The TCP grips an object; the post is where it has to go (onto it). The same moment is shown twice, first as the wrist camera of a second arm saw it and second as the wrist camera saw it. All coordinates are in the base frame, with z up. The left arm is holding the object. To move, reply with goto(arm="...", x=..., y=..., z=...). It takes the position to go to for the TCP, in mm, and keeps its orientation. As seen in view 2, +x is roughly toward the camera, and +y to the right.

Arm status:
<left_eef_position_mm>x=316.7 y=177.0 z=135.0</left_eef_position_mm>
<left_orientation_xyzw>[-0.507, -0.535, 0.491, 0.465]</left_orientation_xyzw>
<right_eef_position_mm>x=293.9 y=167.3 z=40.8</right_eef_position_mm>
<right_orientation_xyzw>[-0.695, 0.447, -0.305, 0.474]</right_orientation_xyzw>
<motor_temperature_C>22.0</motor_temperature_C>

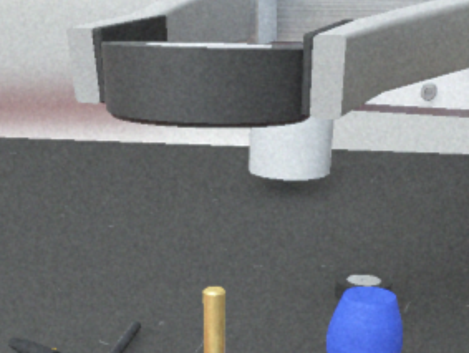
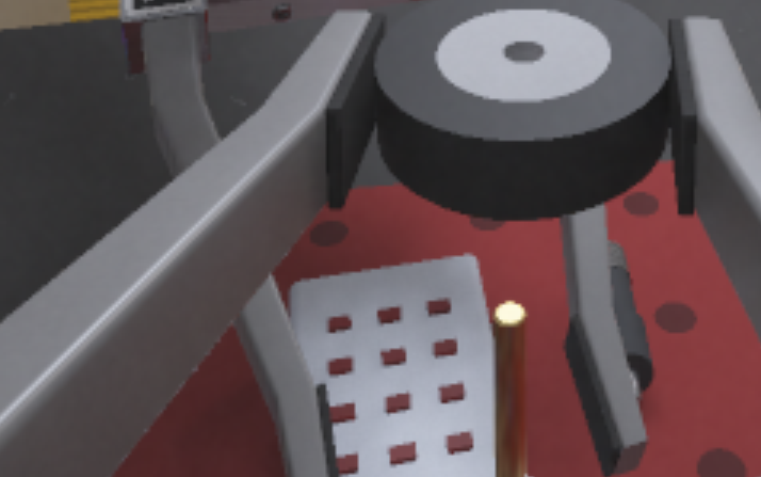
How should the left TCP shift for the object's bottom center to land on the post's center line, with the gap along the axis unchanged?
goto(arm="left", x=313.8, y=174.8, z=135.0)
